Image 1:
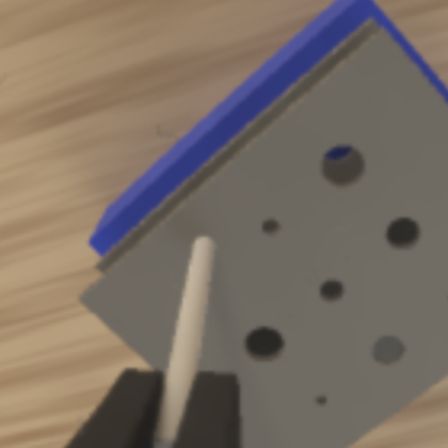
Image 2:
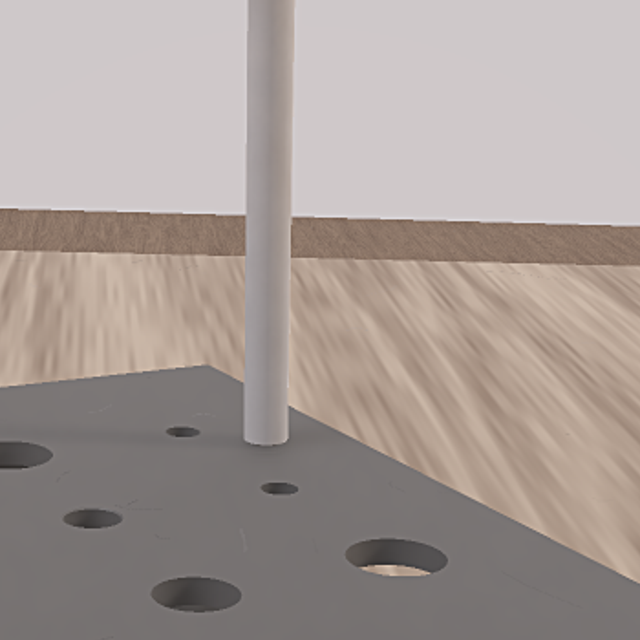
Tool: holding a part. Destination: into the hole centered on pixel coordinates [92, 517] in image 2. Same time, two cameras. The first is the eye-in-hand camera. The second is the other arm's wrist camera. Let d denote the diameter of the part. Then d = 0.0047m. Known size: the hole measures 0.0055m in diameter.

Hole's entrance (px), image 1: [332, 291]
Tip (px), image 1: [204, 246]
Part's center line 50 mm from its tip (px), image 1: [182, 370]
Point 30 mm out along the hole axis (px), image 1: [343, 358]
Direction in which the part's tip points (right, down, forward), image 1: [0.05, -0.44, 0.90]
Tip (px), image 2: [265, 440]
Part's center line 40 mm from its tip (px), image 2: [270, 57]
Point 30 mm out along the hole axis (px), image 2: [94, 196]
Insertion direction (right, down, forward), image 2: [-0.05, 0.94, 0.33]
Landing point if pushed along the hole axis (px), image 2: [265, 442]
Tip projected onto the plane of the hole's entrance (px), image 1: [204, 245]
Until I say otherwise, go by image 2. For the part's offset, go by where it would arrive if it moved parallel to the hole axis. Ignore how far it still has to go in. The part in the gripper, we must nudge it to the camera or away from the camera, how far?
To the camera, 25 mm.
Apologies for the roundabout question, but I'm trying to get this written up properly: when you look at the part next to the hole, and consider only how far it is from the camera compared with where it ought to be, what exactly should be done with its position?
Move it closer to the camera
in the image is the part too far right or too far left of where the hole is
too far right
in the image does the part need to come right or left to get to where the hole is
left
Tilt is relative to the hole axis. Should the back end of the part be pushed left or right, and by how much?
Right, 2°
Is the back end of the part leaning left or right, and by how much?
Left, 2°
